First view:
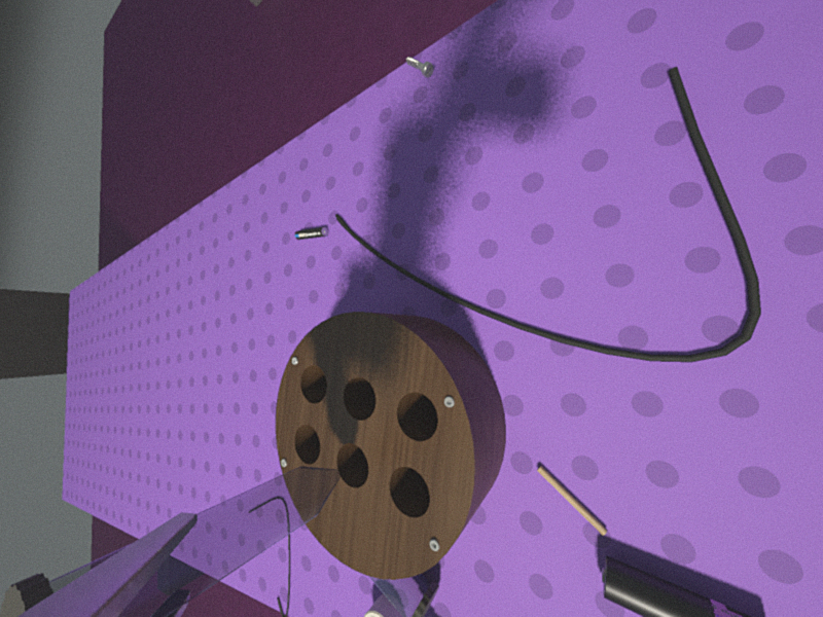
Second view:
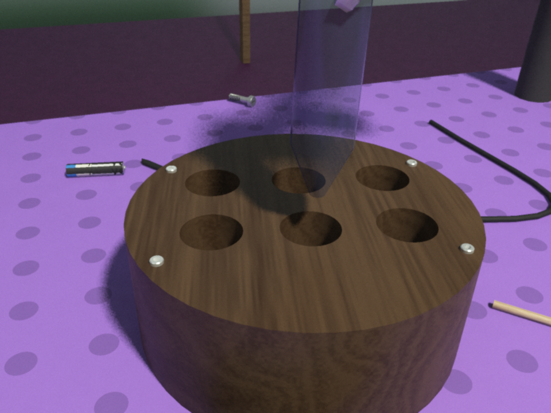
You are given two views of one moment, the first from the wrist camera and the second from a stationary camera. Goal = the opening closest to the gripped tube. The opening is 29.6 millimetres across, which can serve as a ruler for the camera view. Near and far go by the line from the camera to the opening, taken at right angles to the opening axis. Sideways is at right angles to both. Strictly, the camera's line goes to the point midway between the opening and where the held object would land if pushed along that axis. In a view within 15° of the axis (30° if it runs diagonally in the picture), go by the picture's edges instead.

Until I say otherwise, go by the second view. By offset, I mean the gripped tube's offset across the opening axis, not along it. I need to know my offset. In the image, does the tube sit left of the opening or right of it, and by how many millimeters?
Right of it, 2.0 mm

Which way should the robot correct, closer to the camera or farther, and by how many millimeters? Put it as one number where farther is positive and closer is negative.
-1.8 mm

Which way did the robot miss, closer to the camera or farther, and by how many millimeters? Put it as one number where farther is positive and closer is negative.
+1.8 mm

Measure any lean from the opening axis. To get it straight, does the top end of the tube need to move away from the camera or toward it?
Toward
